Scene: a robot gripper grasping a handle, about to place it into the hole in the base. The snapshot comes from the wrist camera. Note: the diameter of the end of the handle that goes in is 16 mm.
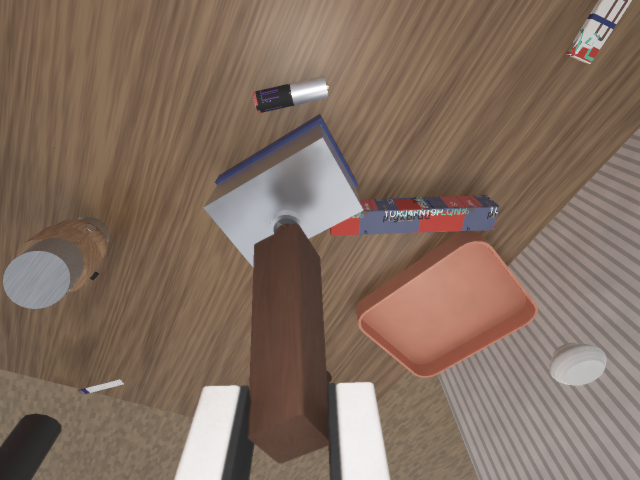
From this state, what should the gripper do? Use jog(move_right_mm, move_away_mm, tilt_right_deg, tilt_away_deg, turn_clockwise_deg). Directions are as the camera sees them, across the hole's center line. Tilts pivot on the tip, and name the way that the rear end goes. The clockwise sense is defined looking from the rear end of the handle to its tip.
jog(-0.9, 3.7, -3, 1, 0)
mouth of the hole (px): x=286, y=230
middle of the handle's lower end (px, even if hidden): x=287, y=234
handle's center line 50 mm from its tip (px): x=288, y=283
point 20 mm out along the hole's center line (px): x=285, y=246
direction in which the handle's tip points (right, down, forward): [-0.09, -0.50, 0.86]
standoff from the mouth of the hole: 12 mm
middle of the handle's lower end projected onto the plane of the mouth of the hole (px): x=288, y=225
